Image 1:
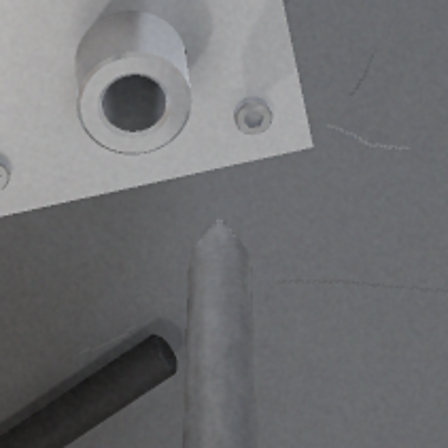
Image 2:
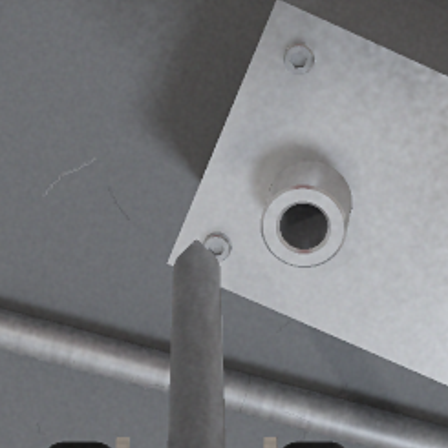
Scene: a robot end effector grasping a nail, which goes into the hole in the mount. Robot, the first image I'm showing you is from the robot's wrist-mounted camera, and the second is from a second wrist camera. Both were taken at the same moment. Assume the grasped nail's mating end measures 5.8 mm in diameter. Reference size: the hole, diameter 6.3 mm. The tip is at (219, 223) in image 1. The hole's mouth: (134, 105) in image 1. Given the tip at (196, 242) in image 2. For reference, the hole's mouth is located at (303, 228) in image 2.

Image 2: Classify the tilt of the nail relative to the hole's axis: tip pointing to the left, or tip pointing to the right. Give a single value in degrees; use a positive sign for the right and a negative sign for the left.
-8.3
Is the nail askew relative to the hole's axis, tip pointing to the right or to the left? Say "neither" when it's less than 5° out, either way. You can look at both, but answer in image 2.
Left
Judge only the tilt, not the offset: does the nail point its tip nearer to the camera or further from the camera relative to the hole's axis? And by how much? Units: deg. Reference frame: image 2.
Further, 2.4°
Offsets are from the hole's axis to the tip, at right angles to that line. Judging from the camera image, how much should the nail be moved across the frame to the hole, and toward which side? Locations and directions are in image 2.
12.5 mm toward the right
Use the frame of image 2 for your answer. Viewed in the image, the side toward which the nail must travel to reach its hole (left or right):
Right
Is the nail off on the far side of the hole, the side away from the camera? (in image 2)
Yes
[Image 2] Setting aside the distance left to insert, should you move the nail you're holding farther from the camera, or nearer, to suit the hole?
Nearer
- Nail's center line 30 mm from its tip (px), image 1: (220, 383)
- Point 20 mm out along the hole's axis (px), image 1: (143, 216)
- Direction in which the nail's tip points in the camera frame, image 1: [0.00, -0.24, 0.97]
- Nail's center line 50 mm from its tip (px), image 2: (196, 431)
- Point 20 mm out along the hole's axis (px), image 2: (287, 290)
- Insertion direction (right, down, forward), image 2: [0.15, -0.56, 0.82]
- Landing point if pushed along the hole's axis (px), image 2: (202, 228)
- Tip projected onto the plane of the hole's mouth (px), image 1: (215, 196)
